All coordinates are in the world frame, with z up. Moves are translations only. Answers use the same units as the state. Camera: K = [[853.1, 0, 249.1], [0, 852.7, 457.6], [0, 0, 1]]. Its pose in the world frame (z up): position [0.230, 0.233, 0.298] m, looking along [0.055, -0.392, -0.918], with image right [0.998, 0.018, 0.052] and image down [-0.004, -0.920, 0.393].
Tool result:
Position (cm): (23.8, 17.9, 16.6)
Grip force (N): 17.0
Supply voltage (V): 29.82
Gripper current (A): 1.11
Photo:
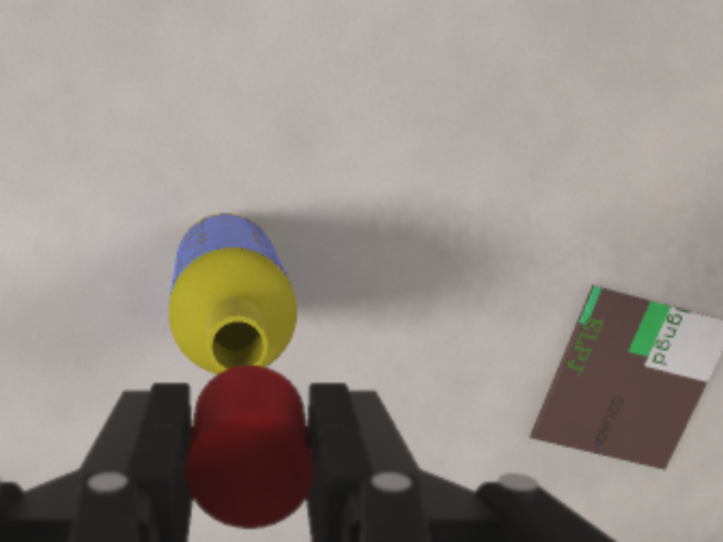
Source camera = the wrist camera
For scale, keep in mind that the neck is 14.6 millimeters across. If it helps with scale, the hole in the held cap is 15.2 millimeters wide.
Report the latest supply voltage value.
29.82 V

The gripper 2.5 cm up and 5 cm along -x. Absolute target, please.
(18.8, 17.9, 19.1)
